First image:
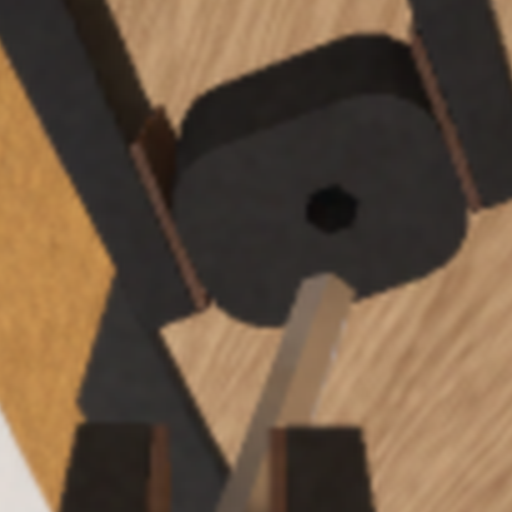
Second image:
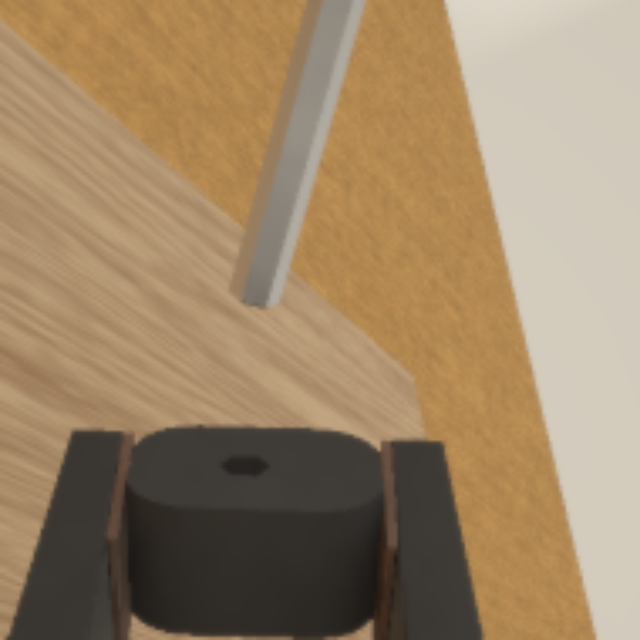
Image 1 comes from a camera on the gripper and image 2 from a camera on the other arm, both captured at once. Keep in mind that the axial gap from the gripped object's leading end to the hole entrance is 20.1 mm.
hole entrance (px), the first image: (331, 209)
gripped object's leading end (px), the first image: (327, 295)
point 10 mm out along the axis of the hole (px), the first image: (334, 255)
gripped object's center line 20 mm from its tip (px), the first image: (282, 420)
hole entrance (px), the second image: (245, 465)
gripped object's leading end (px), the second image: (253, 299)
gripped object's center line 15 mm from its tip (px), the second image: (291, 162)
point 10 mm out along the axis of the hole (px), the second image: (246, 383)
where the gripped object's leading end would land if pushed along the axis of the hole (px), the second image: (249, 471)
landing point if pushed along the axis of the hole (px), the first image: (321, 199)
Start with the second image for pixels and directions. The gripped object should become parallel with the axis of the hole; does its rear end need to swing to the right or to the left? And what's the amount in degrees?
14° left
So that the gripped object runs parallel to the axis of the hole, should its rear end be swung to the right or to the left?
left
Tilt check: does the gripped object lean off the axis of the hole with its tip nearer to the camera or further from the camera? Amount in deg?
1° further
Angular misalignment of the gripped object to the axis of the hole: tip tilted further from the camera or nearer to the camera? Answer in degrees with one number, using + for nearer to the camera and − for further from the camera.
-1
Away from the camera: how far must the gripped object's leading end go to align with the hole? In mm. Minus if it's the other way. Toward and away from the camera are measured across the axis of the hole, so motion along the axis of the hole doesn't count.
1
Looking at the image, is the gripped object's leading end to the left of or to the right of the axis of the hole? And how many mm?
0 mm
